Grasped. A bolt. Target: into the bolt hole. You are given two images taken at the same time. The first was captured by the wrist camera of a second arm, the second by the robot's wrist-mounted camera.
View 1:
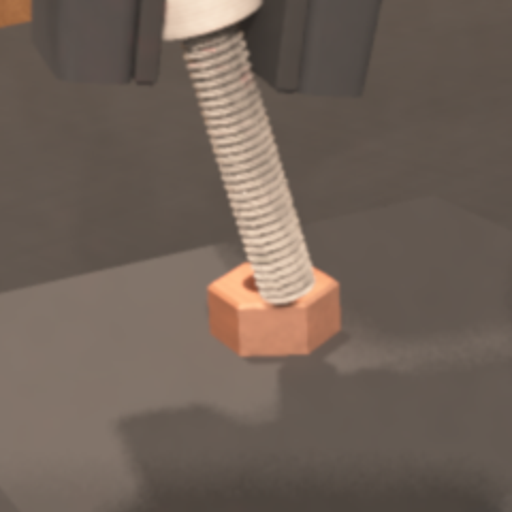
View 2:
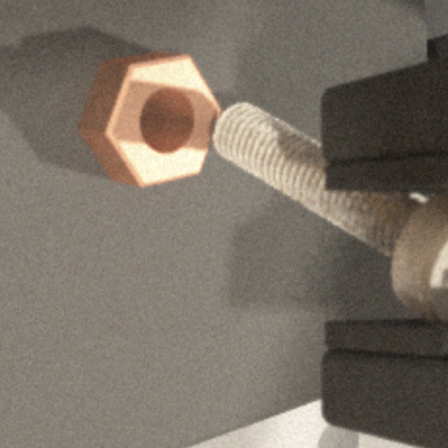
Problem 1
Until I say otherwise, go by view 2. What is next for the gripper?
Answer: Swing the bolt's back end 14 deg up in the image, pivoting on its tip. Shift the bolt 7.1 mm towards the camera. Then push it straight in.
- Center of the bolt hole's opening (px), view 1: (273, 282)
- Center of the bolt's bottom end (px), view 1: (288, 289)
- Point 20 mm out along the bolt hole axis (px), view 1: (265, 97)
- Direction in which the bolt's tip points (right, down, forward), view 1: [0.27, 0.89, 0.37]
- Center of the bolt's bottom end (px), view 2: (236, 130)
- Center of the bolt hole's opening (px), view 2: (167, 121)
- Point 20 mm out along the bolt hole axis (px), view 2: (301, 141)
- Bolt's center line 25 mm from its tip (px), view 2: (405, 226)
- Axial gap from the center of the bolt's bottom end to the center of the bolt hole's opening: 1.9 mm
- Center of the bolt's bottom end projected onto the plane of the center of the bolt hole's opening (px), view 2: (224, 128)
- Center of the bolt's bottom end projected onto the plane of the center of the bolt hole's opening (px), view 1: (289, 307)
